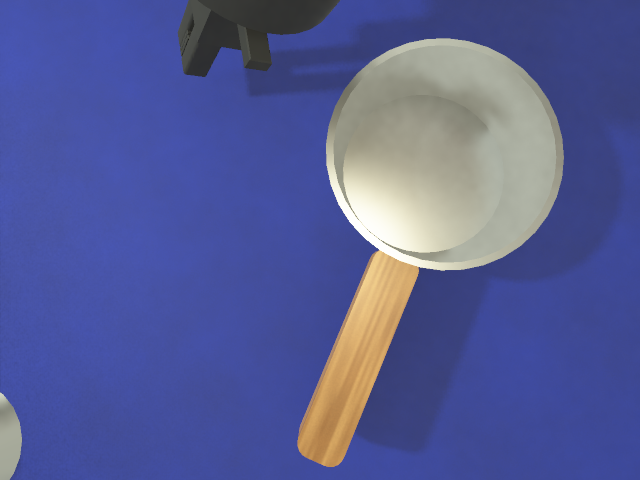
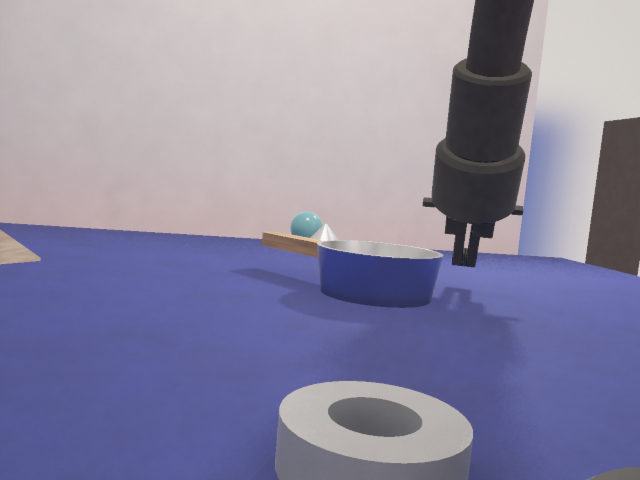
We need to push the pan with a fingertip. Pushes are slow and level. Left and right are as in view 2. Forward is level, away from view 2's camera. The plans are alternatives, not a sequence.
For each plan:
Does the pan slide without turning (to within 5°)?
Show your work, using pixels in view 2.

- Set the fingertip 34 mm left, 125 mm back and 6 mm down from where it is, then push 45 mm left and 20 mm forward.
Center of mass: (369, 275)
Path: (459, 287) to (402, 279)
Looking along the push, its line passes 3 mm left of the center of mass.
That leaves almost no lever to turn it.
Answer: Yes

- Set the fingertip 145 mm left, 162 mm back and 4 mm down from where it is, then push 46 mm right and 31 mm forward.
Center of mass: (369, 275)
Path: (328, 282) to (383, 280)
Looking along the push, its line passes 39 mm right of the center of mass.
Pushing on the right turns it counterclockwise.
Answer: No
